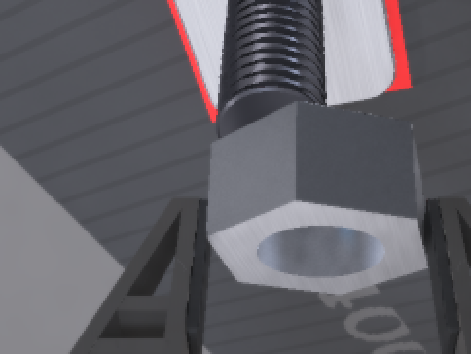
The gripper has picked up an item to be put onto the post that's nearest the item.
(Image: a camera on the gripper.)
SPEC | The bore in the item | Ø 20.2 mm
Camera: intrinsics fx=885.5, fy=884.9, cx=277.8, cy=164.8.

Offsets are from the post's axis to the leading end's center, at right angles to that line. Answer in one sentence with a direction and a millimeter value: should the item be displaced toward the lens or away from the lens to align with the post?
It should be displaced 0.7 mm away from the lens.

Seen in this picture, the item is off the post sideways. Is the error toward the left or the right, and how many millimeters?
Toward the right, 8.2 mm

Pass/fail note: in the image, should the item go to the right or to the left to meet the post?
To the left

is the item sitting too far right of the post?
yes

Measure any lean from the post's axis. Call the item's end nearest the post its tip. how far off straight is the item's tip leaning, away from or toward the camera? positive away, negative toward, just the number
-18°

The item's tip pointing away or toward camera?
toward
